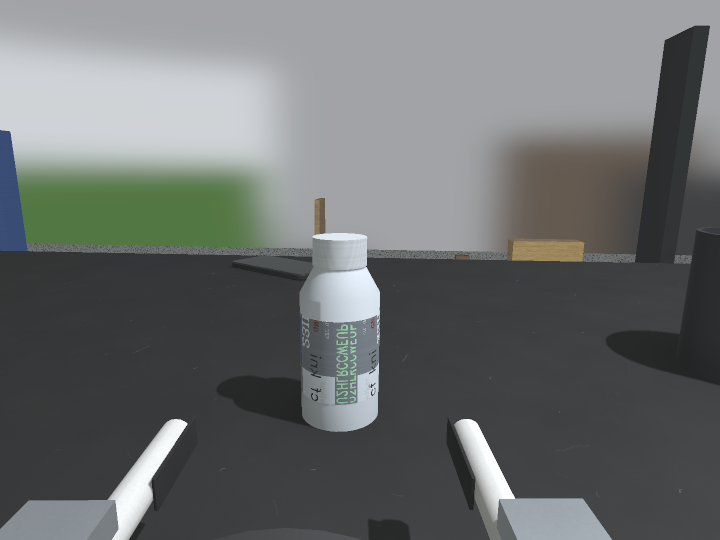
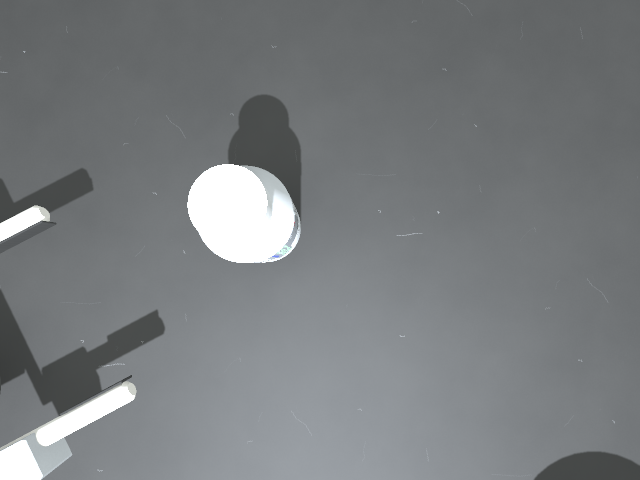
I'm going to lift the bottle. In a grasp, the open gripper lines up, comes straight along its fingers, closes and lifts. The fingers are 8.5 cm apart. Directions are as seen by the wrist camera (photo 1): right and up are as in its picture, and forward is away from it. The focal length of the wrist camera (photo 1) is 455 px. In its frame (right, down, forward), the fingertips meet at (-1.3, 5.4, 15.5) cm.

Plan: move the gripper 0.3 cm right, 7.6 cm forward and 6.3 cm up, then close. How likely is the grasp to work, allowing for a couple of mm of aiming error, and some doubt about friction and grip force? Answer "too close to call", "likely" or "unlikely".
too close to call

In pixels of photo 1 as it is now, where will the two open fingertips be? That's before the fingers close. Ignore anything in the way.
(257, 251) and (424, 252)
